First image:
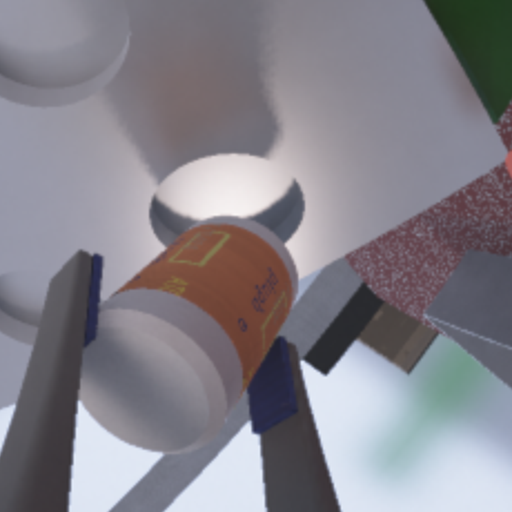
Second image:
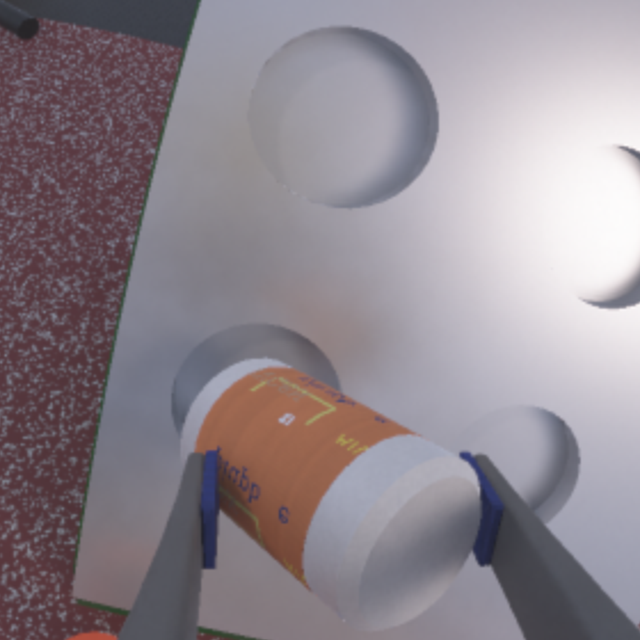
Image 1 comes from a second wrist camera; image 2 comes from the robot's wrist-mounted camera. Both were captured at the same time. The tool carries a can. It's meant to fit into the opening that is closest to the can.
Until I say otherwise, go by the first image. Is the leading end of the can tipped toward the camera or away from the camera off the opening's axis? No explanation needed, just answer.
away

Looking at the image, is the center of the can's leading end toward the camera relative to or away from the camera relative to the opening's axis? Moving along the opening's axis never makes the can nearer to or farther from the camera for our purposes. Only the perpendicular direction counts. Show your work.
The first image: leading end at (237, 272), opening at (227, 214)
The second image: leading end at (242, 427), opening at (257, 406)
Let g be the gap along the axis, d the offset away from the first image's camera, and s the offset to the right in the first image
s ≈ 0.8 mm
In the first image it looks 12.6 mm out along the axis: 0.7 g + 0.71 d = 12.6
In the second image it looks 3.8 mm out along the axis: 0.37 g - 0.69 d + 0.62 s = 3.8
Solving: g = 14.8 mm, d = 3.2 mm
=> away

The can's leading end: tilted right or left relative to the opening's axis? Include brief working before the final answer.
Leading end at (237, 272)
30 mm back along its center line: (179, 342)
If it were straight, that would be at (249, 394)
The difference has a component of 63.8 px left
At about 5.7 px/mm, that's 63.8 / 5.7 = 11.2 mm
Its back end leans asin(11.2 / 30) = 22° that way, so its leading end points right
=> right

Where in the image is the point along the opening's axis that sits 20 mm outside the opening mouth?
(234, 282)

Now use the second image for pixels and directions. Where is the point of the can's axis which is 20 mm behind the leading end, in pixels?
(309, 473)

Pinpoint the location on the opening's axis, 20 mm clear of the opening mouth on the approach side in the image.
(257, 448)

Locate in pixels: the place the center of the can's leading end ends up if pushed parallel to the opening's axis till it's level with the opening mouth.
(243, 398)

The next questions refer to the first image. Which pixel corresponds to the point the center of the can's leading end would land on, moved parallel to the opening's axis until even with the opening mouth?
(231, 224)

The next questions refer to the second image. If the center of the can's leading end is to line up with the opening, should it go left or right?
right
